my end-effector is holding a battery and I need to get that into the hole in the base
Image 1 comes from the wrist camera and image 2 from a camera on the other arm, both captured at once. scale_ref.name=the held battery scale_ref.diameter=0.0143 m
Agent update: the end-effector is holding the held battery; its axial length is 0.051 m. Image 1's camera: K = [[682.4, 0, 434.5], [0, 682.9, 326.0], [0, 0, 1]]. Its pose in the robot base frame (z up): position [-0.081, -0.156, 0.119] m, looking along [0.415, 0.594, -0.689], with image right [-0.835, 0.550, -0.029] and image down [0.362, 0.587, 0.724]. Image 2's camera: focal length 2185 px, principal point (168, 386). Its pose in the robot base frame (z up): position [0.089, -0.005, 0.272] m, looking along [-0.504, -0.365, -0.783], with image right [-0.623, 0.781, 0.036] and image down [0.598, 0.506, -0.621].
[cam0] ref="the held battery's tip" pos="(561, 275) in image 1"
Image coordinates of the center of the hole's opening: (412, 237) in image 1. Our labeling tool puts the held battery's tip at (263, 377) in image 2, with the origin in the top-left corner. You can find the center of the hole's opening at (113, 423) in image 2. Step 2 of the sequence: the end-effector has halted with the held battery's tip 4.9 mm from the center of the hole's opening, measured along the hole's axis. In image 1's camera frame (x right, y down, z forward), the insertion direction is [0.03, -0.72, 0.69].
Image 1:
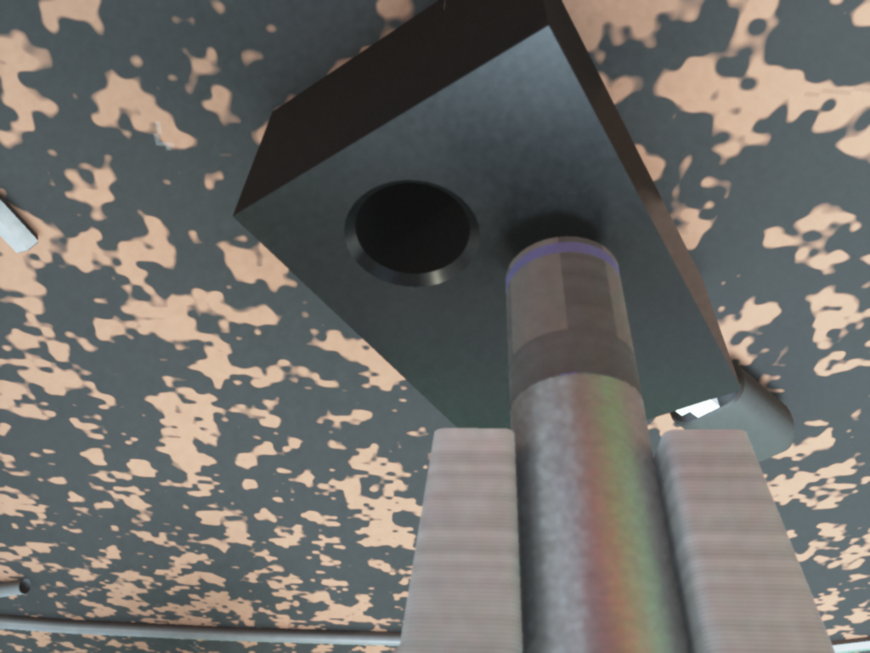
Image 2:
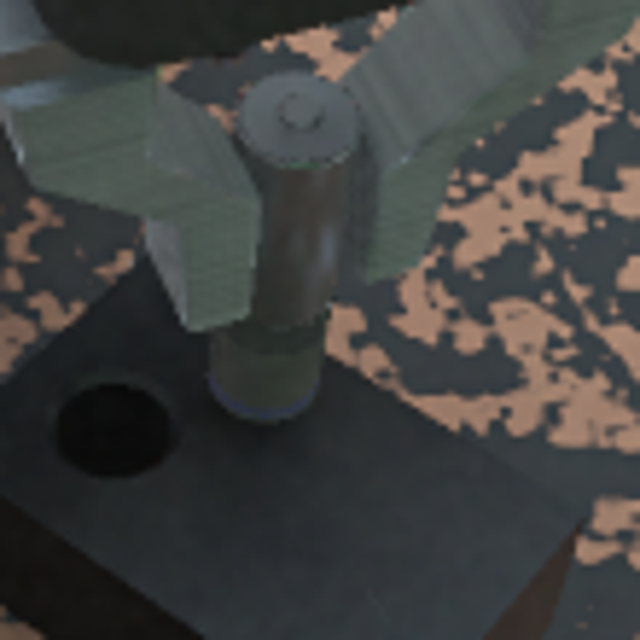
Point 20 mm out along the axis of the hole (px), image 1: (402, 350)
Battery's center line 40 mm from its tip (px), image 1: (595, 592)
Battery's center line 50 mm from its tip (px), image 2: (299, 116)
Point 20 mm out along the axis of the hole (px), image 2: (116, 323)
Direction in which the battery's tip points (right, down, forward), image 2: [-0.04, 0.57, 0.82]
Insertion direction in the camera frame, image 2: [-0.04, 0.62, 0.78]
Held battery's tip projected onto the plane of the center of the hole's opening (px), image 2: (260, 401)
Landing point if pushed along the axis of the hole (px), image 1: (557, 250)

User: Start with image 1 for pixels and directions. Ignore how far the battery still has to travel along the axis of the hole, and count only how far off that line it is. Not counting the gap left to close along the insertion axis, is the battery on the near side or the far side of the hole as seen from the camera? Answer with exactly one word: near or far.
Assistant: far

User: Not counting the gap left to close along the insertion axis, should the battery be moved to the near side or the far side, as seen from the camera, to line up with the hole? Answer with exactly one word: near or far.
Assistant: near

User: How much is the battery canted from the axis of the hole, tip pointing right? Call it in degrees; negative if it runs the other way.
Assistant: 1.0

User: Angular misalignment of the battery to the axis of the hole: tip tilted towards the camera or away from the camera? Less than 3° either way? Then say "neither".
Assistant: Towards

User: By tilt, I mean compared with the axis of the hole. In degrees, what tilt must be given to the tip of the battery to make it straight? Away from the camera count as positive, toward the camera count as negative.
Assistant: +3.7°
